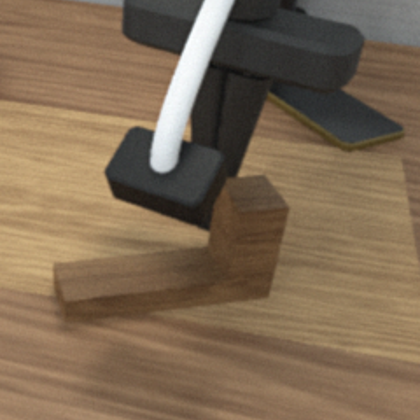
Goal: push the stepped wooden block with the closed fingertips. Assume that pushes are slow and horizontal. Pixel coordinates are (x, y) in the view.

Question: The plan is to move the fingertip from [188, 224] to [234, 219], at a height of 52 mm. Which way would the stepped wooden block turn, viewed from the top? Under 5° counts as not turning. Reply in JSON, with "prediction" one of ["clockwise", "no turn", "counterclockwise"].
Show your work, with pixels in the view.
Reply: In the view, it goes mostly right.
The center of mass is at [195, 259]. Projected to the push's height, it's at [201, 222].
The push's line passes through the center of mass.
Pushing right, through the center of mass, slides it with almost no turn.
Answer: {"prediction": "no turn"}
